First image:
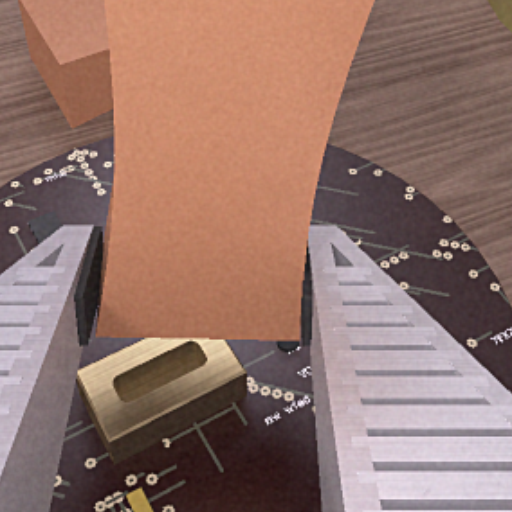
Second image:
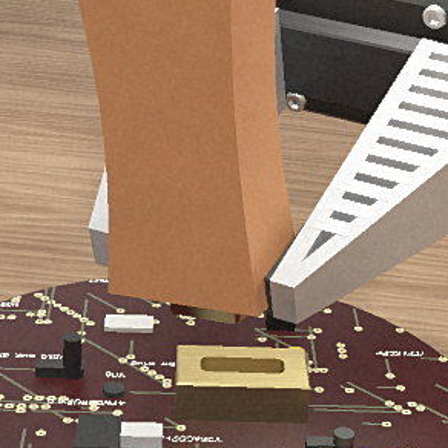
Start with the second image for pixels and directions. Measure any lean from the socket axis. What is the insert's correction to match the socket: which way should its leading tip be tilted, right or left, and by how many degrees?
Left, 7 degrees
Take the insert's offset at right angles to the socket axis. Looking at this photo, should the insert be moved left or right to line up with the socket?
It should be moved right.
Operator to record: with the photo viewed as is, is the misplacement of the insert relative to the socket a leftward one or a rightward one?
Leftward
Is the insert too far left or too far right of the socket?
left
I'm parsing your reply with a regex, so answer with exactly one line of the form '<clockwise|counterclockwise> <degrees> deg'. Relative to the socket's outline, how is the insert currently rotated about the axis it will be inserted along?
clockwise 27 deg
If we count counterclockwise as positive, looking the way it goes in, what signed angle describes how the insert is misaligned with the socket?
-27°
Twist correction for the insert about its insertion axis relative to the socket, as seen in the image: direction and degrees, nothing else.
counterclockwise 27°
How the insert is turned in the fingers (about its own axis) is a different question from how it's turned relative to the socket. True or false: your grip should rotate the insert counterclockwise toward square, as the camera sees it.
False
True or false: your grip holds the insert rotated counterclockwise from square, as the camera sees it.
True
